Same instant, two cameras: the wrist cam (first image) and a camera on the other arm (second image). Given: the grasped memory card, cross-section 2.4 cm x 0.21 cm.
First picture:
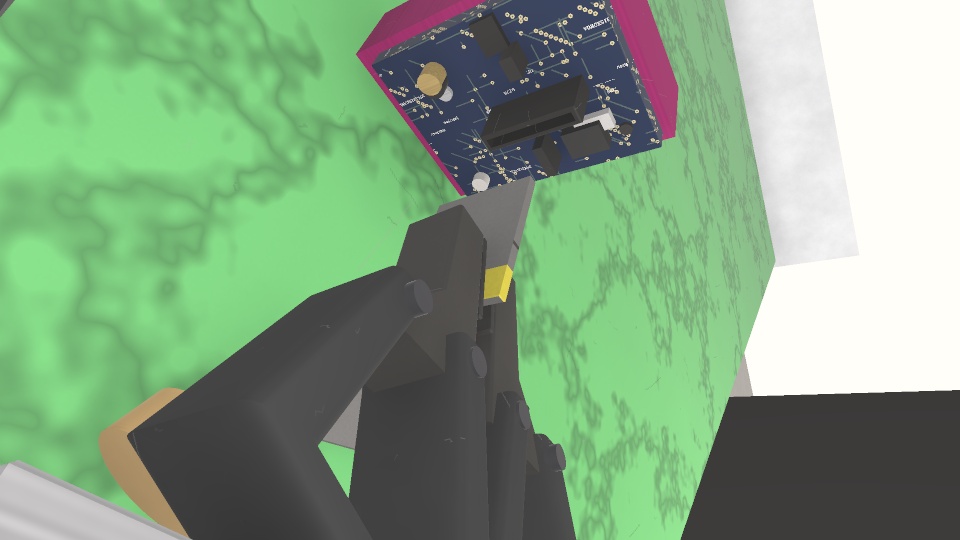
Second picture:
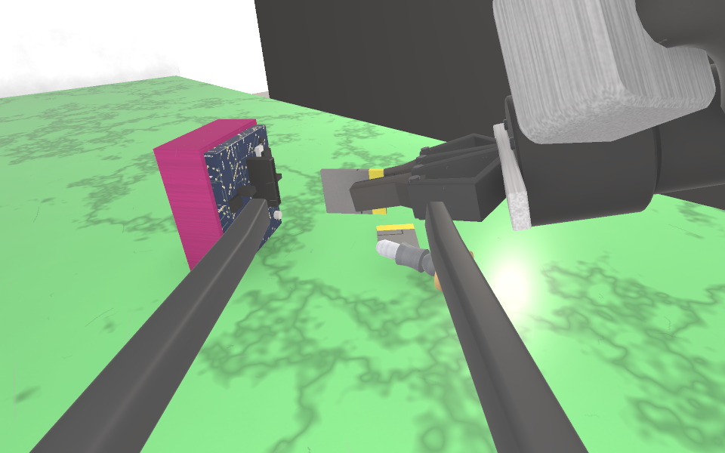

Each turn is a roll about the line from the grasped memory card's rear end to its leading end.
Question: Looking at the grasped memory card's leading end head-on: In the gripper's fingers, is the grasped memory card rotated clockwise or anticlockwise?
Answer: clockwise
